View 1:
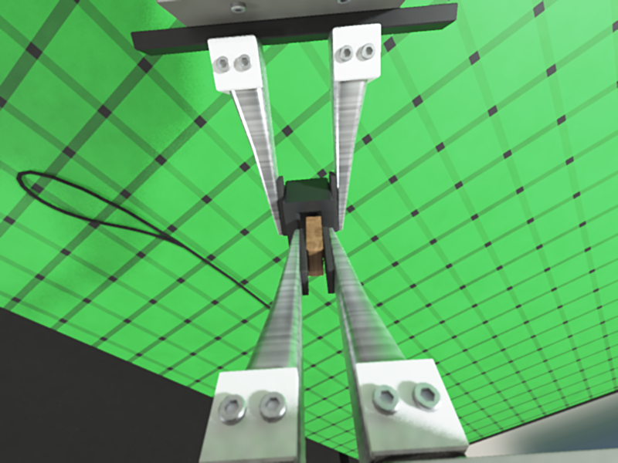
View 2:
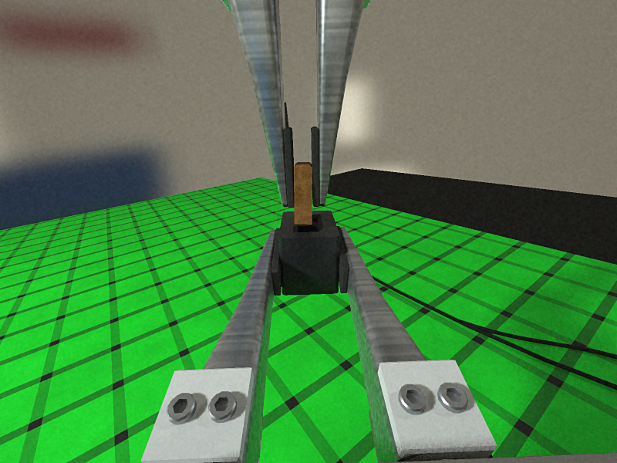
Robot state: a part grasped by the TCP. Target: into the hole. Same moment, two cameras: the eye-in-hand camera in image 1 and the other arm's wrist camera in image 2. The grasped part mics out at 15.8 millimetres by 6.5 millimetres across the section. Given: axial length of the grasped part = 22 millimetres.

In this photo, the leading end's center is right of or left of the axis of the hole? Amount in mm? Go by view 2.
Left, 2 mm
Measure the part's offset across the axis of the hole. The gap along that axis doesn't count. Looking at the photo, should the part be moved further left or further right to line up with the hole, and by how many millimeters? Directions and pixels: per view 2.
Further right, 2 mm
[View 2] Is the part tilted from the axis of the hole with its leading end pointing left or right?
Left
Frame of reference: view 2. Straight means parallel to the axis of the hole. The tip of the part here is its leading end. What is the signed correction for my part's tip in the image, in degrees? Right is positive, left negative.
2°
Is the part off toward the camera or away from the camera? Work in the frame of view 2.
toward the camera
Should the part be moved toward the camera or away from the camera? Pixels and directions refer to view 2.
away from the camera
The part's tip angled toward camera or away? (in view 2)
toward
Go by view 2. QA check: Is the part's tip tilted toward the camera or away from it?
The tip is tilted 3° toward the camera.
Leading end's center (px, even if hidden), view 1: (314, 229)
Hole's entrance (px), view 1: (310, 230)
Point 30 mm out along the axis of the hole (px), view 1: (313, 275)
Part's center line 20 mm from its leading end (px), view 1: (315, 259)
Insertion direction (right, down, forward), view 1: [-0.03, -0.57, 0.82]
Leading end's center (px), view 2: (303, 220)
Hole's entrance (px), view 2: (308, 222)
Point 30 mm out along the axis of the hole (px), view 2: (306, 145)
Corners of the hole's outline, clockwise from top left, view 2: (297, 215), (317, 215), (320, 230), (297, 230)
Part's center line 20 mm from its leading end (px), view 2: (303, 169)
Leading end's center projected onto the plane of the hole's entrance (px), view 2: (303, 223)
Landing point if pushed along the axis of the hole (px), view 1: (314, 228)
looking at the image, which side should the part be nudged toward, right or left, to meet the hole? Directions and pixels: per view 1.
left
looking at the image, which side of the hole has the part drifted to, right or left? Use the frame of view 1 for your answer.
right
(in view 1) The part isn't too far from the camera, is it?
No, it isn't.
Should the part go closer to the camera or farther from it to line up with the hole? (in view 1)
Farther
